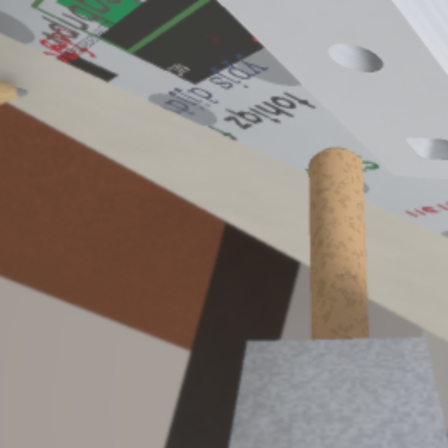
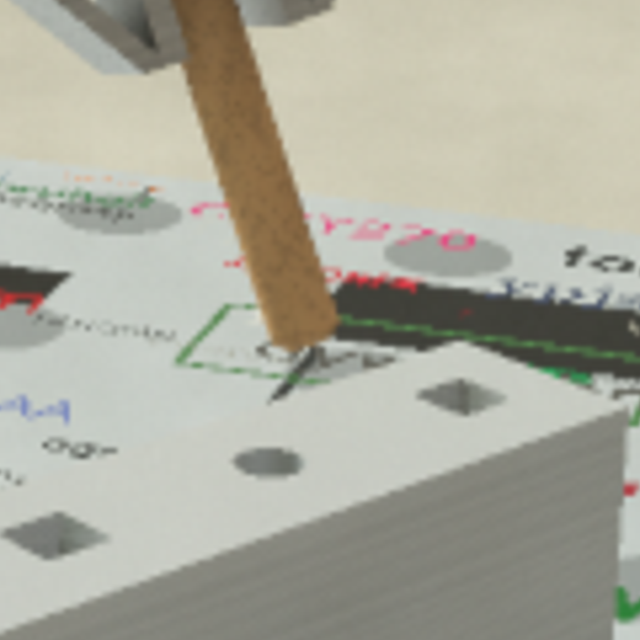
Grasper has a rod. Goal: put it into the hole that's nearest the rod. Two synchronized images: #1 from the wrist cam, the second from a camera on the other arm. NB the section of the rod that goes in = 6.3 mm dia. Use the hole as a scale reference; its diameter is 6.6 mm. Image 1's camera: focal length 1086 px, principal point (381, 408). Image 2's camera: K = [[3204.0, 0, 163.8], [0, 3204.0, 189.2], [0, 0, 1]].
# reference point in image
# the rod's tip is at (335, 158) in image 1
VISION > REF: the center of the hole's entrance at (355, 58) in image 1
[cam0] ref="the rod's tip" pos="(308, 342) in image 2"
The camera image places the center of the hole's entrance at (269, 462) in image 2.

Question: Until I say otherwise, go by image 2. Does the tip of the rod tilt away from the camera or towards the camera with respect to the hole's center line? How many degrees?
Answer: towards, 10 degrees

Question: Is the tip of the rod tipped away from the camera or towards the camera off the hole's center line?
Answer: towards

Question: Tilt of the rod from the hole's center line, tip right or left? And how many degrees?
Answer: right, 19 degrees

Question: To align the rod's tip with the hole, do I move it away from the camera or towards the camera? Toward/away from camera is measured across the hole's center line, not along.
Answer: towards

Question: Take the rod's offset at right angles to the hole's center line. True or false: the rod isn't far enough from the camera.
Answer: False
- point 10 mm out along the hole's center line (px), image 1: (334, 139)
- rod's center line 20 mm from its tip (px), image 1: (339, 310)
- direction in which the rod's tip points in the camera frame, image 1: [-0.04, -0.92, 0.38]
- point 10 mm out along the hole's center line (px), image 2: (272, 357)
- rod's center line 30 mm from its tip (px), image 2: (203, 17)
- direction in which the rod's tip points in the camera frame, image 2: [0.31, 0.94, 0.12]
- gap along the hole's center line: 11.0 mm
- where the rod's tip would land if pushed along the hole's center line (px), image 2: (304, 458)
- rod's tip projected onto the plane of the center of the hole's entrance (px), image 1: (358, 71)

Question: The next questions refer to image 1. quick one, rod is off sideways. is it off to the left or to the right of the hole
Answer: to the right

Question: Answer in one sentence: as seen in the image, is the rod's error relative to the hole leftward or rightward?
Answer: Its error is rightward.
